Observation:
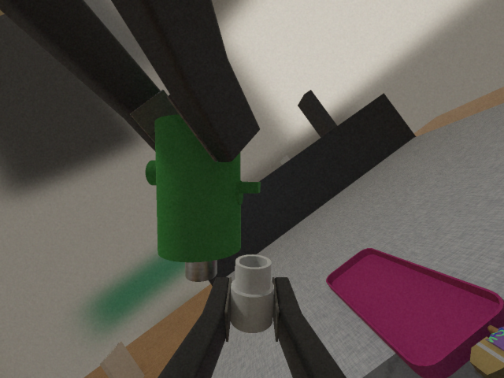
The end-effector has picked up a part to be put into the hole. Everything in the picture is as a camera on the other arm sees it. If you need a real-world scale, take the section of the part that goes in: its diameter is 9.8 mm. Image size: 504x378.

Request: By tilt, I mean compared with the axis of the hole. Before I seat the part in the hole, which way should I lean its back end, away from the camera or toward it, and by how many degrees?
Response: Toward the camera, by 2 degrees.

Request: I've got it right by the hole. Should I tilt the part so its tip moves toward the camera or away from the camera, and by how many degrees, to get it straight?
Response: Tip away from the camera, 2°

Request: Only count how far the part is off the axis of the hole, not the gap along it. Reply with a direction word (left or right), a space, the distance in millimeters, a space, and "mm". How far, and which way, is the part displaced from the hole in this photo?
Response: left 18.0 mm

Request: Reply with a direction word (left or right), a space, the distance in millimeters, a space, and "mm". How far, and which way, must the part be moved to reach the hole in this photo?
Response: right 18.0 mm

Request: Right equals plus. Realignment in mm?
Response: 18.0 mm

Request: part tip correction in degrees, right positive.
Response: -2

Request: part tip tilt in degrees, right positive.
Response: 2

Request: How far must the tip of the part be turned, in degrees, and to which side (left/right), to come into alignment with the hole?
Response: 2 degrees, left

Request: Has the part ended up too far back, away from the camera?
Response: No

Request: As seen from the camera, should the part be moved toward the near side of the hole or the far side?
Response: far

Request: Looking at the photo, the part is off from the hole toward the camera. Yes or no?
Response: Yes
